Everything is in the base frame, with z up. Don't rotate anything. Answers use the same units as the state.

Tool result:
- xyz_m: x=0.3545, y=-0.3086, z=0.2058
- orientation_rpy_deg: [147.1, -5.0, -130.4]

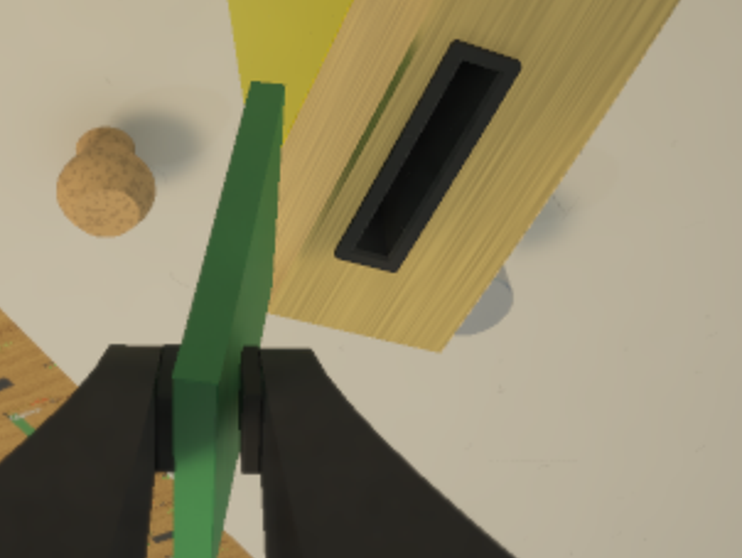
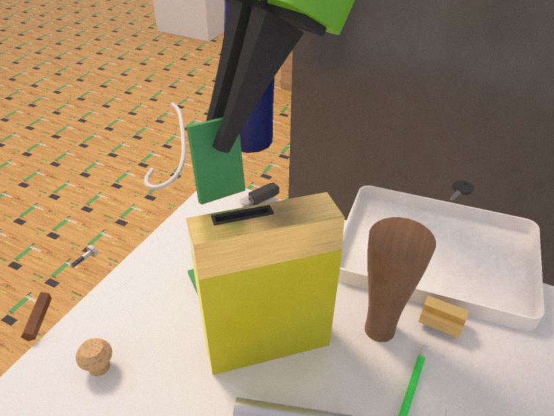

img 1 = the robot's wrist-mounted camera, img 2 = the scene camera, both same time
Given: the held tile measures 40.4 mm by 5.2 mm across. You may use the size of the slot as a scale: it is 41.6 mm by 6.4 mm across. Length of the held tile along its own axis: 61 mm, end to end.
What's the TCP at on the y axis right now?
-0.3086
